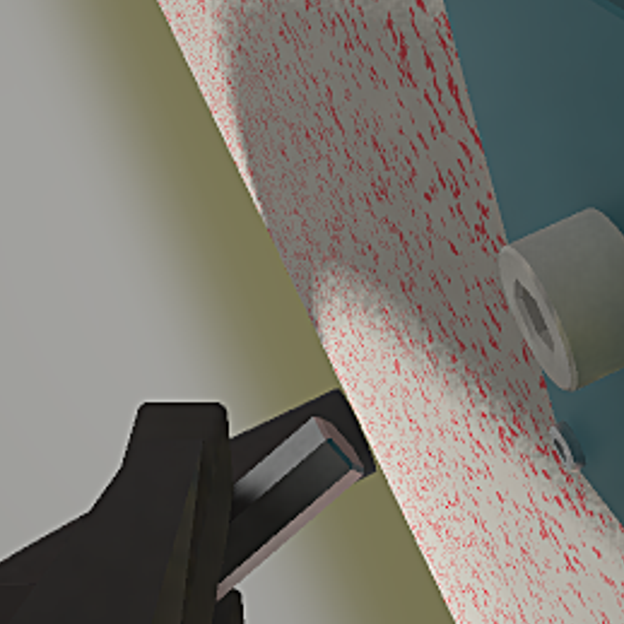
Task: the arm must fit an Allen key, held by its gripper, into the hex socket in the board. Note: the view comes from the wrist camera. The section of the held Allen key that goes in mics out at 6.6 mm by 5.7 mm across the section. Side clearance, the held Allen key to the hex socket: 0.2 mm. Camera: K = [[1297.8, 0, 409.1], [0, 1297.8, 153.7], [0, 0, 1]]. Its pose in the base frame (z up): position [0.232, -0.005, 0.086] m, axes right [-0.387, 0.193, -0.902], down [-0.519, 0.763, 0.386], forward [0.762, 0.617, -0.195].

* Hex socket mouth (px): (533, 320)
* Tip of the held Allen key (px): (341, 442)
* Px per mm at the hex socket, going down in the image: 11.4
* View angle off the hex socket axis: 77°
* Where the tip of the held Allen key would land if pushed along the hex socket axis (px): (549, 345)
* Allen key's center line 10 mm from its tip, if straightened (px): (231, 494)
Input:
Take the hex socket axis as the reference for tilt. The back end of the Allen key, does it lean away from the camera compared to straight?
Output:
Yes
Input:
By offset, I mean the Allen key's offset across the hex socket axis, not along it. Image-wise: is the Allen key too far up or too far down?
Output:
Too far down
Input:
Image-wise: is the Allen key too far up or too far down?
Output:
Too far down
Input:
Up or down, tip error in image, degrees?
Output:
Up 16°
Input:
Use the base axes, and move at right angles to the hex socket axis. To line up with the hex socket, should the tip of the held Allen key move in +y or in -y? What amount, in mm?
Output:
-y, 1 mm
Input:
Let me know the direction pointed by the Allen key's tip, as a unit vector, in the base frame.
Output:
[0.06, -0.34, -0.94]
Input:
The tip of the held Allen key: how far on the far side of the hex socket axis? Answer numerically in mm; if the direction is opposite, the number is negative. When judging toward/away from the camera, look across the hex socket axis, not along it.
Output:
-1
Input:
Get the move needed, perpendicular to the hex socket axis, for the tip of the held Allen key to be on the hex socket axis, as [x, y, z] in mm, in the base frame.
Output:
[2.9, -0.6, 0.0]
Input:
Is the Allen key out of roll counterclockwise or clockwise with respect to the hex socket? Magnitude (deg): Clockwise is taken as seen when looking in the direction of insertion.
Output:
Clockwise, 2°
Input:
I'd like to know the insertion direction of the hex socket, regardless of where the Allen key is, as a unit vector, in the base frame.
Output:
[0.00, 0.00, -1.00]
